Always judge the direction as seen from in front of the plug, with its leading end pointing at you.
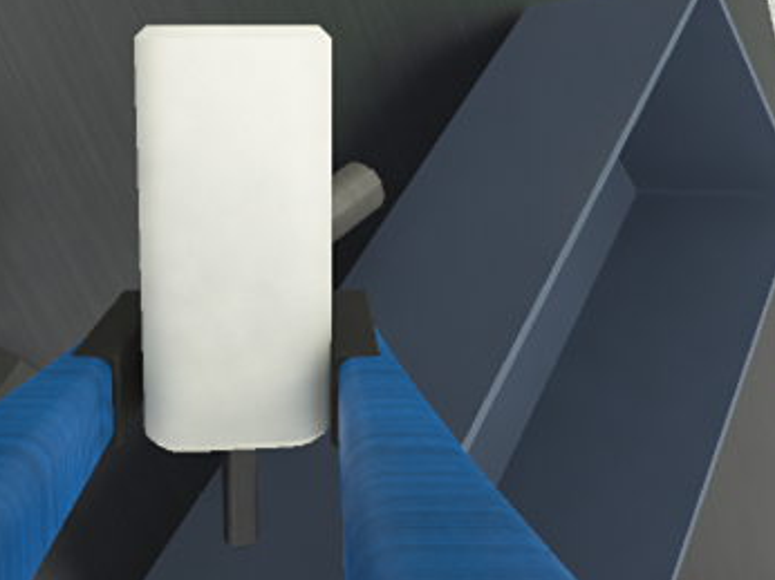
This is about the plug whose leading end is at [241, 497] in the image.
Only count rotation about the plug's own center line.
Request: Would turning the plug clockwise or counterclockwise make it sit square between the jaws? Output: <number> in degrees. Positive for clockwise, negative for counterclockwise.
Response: -6
